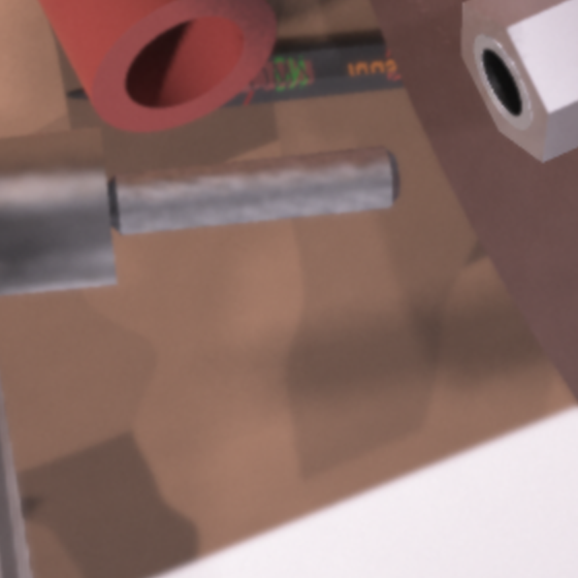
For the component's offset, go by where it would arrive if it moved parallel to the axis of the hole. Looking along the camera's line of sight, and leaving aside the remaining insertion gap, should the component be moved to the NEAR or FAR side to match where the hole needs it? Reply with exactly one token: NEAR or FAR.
NEAR
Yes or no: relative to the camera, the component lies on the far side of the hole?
Yes
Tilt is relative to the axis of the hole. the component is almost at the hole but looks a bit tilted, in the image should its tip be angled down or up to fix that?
its tip should be angled up.
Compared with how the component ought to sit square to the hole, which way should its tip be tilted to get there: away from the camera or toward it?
Away from the camera
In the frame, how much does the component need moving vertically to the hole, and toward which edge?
2.6 mm, toward the top edge
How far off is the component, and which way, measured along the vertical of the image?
2.6 mm toward the bottom
